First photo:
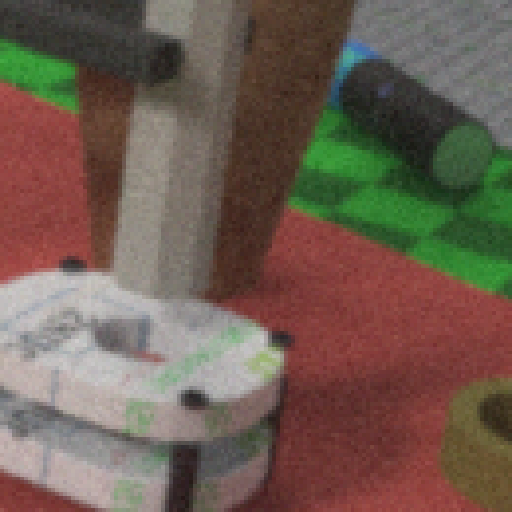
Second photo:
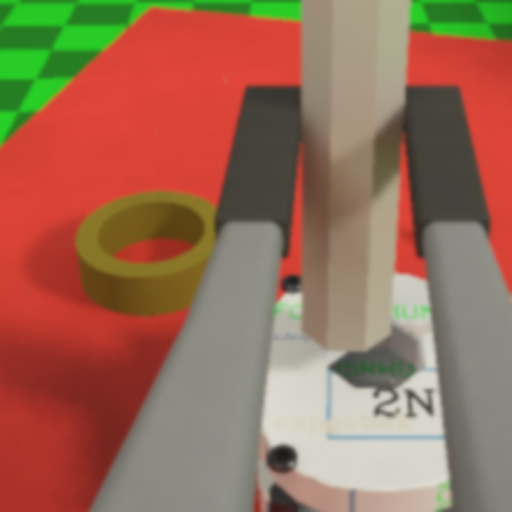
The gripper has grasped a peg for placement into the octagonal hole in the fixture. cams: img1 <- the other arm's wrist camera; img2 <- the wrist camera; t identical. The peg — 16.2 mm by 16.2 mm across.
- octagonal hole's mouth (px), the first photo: (144, 337)
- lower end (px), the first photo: (159, 281)
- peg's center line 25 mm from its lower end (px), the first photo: (177, 152)
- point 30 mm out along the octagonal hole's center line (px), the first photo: (165, 182)
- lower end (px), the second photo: (346, 320)
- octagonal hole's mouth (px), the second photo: (373, 351)
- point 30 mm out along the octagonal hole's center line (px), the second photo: (380, 222)
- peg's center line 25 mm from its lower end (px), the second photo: (349, 208)
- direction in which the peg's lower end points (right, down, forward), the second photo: [-0.03, 0.88, 0.47]
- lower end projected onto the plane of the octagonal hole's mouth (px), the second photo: (345, 356)
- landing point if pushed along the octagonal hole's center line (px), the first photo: (153, 325)

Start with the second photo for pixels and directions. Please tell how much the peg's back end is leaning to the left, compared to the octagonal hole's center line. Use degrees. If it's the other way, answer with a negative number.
0

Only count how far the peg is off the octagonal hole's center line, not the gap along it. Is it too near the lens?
Yes

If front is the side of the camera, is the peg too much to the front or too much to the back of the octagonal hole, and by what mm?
Too much to the front, 2 mm.
